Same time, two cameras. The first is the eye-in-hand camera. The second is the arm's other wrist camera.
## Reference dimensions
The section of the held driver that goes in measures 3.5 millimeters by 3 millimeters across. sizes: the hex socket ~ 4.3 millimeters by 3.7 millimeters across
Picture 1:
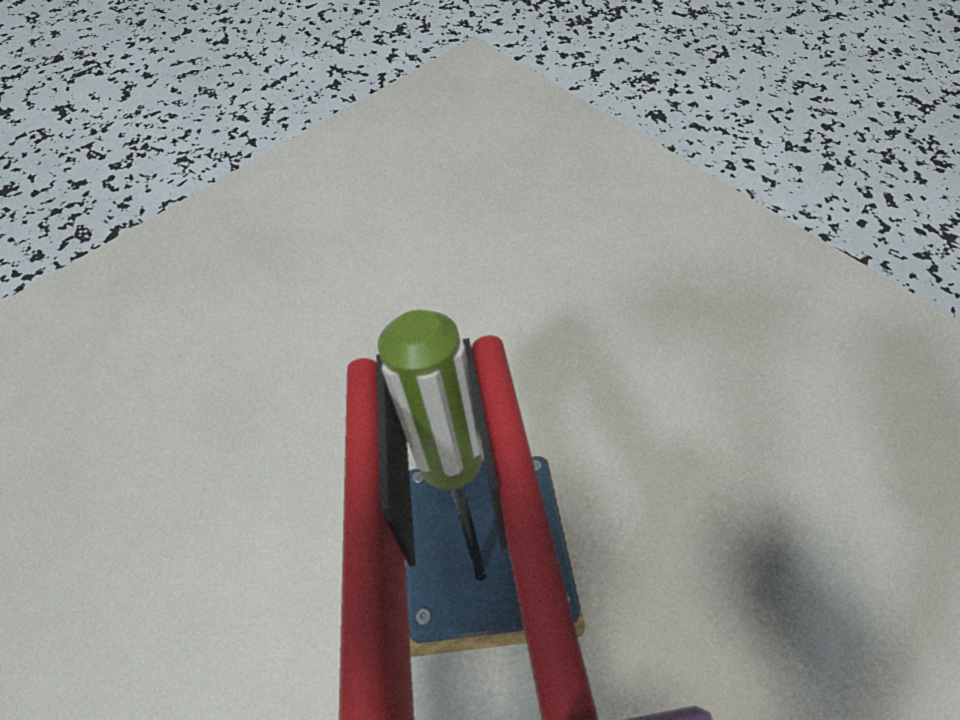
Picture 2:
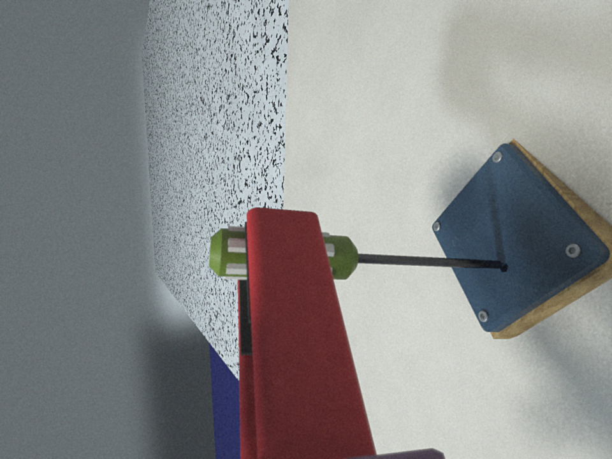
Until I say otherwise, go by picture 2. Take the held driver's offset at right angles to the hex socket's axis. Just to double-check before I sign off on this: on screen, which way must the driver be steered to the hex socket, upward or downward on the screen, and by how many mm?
Downward, 0.8 mm
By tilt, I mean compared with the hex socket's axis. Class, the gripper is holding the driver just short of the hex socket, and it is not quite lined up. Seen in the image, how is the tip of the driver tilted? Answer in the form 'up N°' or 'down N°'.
up 2.8°
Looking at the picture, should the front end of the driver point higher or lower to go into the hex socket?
lower
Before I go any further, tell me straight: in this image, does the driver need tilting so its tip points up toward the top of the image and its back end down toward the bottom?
No
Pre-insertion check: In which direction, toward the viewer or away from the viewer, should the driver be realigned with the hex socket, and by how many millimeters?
Toward the viewer, 1.0 mm
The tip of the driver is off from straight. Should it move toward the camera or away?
away
